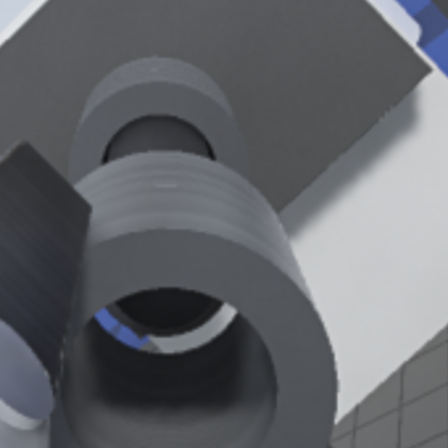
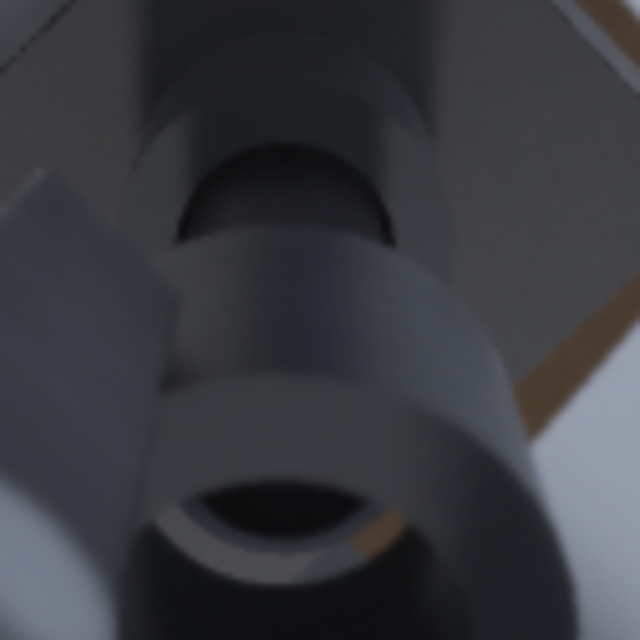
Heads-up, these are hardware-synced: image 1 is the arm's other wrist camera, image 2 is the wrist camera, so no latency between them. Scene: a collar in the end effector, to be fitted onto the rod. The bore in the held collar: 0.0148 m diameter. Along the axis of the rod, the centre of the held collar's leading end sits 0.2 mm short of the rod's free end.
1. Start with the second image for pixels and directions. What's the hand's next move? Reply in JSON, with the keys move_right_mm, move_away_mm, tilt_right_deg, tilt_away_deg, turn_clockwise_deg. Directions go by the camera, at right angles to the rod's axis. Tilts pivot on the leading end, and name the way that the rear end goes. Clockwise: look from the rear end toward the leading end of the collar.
{"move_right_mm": 0.1, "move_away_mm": -0.1, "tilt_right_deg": 0, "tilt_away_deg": 0, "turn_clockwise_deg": 0}
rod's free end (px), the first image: (162, 274)
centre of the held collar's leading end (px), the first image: (163, 274)
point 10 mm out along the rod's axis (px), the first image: (164, 323)
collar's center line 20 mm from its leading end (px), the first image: (168, 388)
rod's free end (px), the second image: (283, 446)
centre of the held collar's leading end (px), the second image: (281, 449)
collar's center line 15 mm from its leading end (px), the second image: (279, 590)
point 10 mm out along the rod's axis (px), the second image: (282, 535)
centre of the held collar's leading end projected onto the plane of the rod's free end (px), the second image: (281, 448)
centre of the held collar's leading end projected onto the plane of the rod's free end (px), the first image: (163, 274)
